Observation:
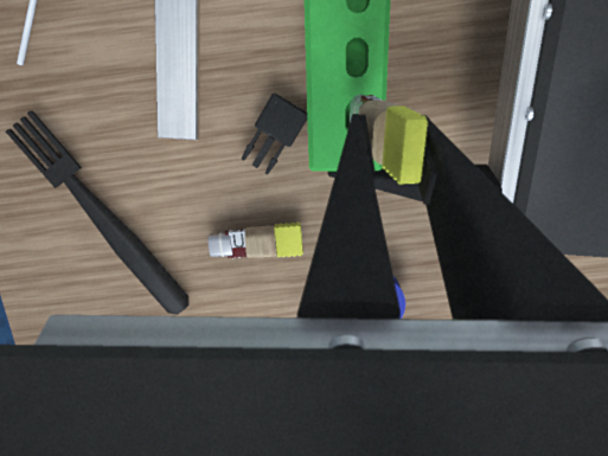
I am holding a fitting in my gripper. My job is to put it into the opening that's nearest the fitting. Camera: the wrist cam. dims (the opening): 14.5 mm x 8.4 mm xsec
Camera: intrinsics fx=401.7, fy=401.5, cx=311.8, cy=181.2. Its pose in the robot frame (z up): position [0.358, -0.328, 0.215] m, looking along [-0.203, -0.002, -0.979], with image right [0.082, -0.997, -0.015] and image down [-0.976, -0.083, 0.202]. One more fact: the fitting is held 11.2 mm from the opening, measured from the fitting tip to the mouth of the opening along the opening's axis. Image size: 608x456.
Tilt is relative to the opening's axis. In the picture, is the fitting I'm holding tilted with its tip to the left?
Yes
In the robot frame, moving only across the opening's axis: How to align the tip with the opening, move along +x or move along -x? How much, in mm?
-x, 4.5 mm
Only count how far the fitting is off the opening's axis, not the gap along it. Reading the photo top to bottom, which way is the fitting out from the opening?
Toward the top
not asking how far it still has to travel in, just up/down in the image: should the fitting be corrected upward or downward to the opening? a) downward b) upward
a
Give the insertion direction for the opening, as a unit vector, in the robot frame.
[0.17, 0.01, -0.99]
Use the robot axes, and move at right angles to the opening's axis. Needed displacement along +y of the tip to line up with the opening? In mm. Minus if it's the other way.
-0.4
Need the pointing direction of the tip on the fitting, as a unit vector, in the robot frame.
[0.15, 0.19, -0.97]
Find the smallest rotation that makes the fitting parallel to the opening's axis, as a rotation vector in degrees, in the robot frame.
[-10, -1, -2]
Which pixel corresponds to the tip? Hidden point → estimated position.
[359, 112]
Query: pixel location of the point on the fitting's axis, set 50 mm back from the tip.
[412, 151]
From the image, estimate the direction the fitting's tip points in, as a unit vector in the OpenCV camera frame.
[-0.17, -0.36, 0.92]
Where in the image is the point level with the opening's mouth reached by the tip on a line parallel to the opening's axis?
[356, 106]
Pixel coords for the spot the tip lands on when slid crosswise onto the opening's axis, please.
[358, 124]
